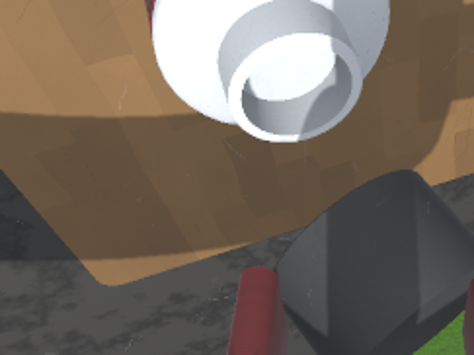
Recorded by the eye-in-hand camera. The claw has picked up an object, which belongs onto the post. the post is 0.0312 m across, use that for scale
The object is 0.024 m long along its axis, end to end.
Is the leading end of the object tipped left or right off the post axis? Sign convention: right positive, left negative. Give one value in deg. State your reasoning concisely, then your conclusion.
Leading end at [348, 236]
20 mm back along its center line: [411, 313]
If it were straight, that would be at [379, 321]
The difference has a component of 33.1 px right
At about 5.39 px/mm, that's 33.1 / 5.39 = 6.1 mm
Its tail end leans asin(6.1 / 20) = 18° that way, so its leading end points left
Answer: -18
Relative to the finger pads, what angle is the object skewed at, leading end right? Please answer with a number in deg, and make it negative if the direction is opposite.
-37
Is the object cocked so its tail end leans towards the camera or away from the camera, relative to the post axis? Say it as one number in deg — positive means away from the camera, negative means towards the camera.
14
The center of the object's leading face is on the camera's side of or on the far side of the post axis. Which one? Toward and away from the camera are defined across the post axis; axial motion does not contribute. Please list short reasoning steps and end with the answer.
Leading end at [348, 236], post at [297, 93]
Gap along the axis ≈ 36.5 mm
Pushed straight on, it lands at [302, 113]
Its miss has a component of 20.8 px away from the camera
Scale that way ≈ 3.22 px/mm
Offset = 20.8 / 3.22 = 6.5 mm
Answer: Far side
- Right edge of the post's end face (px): [360, 70]
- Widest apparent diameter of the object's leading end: 189 px
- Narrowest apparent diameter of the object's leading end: 62 px
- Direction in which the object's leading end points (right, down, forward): [-0.60, -0.72, 0.35]
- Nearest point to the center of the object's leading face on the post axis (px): [344, 217]
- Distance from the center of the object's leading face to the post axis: 6.5 mm
